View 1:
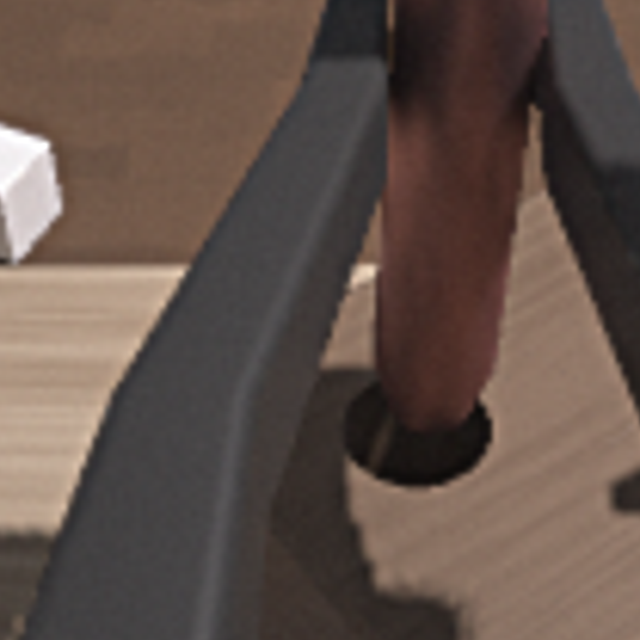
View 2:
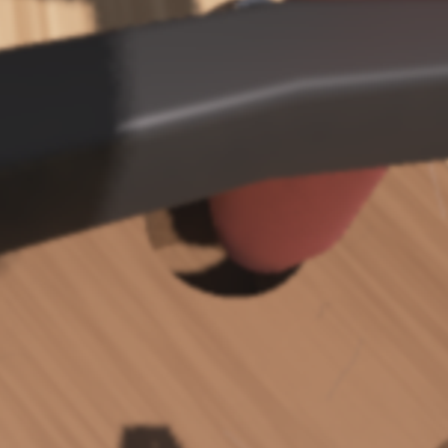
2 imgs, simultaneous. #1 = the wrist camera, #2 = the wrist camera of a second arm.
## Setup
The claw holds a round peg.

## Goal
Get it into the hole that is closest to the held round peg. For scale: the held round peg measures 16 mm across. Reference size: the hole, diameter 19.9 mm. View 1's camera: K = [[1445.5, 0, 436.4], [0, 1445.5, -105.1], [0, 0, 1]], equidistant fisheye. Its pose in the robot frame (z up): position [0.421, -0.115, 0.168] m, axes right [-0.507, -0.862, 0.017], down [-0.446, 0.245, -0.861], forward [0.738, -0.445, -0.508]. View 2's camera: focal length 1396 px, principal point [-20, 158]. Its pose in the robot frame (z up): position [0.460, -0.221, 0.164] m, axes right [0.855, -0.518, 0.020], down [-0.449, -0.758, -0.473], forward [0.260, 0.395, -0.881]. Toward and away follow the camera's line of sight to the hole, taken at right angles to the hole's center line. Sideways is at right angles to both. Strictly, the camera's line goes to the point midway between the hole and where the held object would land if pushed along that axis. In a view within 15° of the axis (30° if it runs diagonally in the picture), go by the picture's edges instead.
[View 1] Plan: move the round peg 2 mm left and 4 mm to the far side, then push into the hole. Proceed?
No. That move goes the wrong way. Swing the round peg's back end 3.0° left, pivoting on its tip. Shift the round peg 2 mm left and 4 mm to the near side. Then slide it straight in.
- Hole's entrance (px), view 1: [416, 428]
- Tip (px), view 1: [429, 401]
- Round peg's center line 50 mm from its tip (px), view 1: [459, 111]
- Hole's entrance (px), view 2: [228, 220]
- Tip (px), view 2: [262, 227]
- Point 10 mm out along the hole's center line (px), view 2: [244, 181]
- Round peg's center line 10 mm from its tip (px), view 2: [281, 192]
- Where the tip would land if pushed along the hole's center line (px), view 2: [260, 232]
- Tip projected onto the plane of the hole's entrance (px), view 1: [429, 408]
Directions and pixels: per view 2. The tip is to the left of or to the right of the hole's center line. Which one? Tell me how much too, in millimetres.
Right, 4 mm
